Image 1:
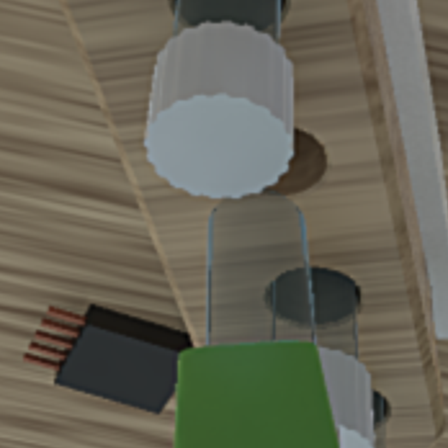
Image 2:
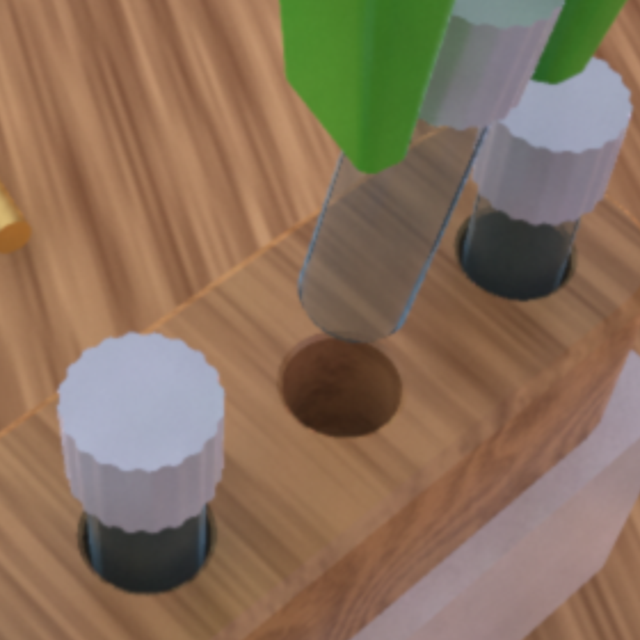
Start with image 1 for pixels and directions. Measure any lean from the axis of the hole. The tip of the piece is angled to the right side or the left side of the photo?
It is angled to the left side.
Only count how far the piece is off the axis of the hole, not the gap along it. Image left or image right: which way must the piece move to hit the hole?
Image right
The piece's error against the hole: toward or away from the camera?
Toward
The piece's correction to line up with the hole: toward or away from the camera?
Away
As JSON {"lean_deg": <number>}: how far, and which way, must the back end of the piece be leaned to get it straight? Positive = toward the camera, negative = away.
{"lean_deg": -8}
